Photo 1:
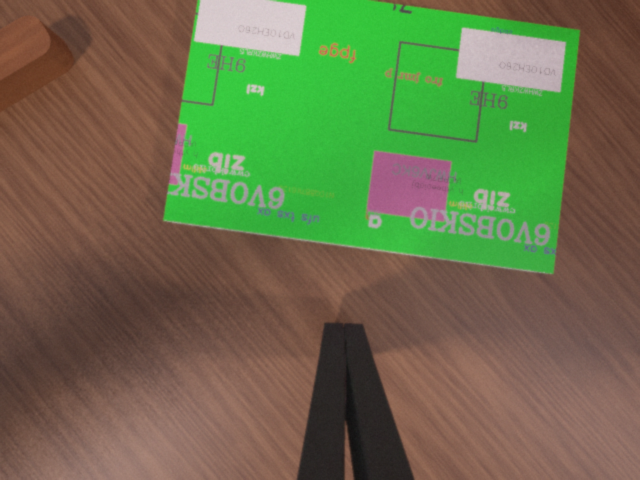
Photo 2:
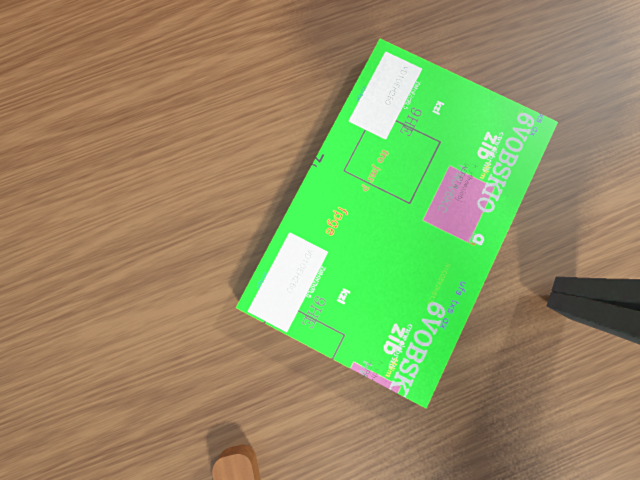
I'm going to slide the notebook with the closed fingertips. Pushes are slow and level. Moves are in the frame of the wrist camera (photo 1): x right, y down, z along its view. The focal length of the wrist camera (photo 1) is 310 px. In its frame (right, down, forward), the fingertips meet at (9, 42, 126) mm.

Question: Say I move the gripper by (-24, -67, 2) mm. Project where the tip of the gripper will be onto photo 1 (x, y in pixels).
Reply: (284, 178)

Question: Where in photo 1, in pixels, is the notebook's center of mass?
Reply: (372, 130)

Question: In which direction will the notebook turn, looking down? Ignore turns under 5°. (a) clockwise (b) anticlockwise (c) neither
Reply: a
